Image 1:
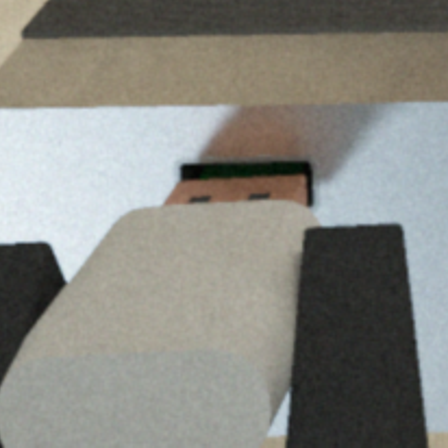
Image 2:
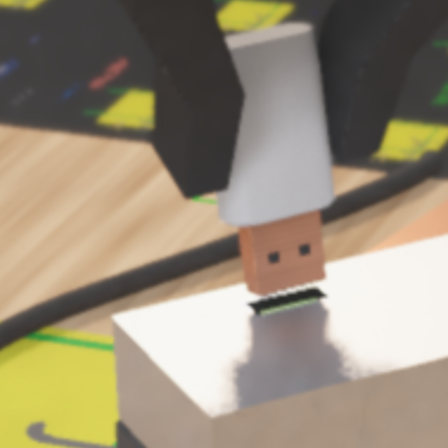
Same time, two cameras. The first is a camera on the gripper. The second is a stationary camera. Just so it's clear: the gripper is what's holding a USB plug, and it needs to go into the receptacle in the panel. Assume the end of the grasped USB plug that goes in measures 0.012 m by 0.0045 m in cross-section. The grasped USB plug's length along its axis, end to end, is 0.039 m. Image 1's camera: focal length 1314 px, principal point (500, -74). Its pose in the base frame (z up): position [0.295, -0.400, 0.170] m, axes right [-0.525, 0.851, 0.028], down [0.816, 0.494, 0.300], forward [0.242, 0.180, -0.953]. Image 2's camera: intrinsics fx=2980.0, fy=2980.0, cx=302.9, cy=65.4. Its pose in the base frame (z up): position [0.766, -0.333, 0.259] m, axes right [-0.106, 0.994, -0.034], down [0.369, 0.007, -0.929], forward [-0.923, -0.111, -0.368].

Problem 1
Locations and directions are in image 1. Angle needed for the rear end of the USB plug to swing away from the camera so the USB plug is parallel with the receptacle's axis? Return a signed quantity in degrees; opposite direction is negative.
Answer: 9
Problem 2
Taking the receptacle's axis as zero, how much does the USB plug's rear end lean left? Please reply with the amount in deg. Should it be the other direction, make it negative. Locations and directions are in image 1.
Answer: 4
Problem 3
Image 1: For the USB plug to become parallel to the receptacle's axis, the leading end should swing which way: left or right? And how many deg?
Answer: Left, 4°
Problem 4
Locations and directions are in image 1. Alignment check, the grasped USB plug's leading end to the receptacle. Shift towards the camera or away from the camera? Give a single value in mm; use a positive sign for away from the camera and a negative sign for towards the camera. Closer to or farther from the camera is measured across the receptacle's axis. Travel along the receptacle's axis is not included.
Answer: -0.2
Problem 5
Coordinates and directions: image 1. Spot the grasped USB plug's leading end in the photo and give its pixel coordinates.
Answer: (242, 200)
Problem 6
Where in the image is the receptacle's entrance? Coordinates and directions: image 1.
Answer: (247, 185)
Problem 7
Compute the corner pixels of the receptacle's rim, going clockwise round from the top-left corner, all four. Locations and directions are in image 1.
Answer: (178, 162), (312, 160), (314, 208), (182, 210)
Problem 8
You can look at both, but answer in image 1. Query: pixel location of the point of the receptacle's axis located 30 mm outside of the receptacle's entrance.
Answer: (183, 386)
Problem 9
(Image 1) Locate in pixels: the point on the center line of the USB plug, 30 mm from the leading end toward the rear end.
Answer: (167, 346)
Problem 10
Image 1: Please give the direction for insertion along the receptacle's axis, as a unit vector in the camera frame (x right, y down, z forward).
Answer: [-0.03, -0.30, 0.95]
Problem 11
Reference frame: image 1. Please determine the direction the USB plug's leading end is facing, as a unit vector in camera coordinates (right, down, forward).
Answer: [-0.02, -0.13, 0.99]
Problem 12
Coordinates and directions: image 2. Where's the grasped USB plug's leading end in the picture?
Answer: (286, 286)
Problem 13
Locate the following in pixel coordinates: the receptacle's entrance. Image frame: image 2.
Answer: (287, 300)
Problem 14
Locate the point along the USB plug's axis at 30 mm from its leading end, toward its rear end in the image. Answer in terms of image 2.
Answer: (263, 96)
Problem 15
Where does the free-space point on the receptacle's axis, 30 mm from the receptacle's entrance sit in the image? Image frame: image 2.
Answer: (279, 119)
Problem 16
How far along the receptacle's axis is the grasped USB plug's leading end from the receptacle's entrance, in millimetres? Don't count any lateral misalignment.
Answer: 2.5 mm
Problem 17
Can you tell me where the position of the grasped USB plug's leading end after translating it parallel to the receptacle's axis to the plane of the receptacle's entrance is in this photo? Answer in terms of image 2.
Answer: (287, 300)
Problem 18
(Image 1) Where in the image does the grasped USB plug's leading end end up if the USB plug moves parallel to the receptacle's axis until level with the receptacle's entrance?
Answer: (246, 187)
